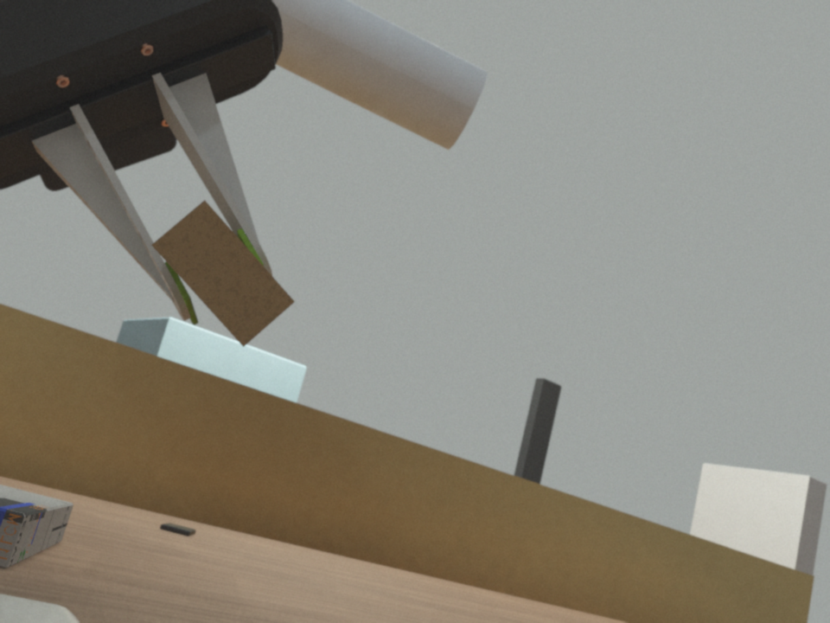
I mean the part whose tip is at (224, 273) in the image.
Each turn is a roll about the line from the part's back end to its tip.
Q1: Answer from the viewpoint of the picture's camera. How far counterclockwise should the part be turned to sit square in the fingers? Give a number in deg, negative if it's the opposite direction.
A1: -16
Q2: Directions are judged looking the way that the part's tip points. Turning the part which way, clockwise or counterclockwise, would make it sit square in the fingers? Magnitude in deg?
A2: 16° counterclockwise
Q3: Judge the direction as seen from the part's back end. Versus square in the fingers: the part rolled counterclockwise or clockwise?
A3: clockwise
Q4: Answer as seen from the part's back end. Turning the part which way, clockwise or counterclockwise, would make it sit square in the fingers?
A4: counterclockwise
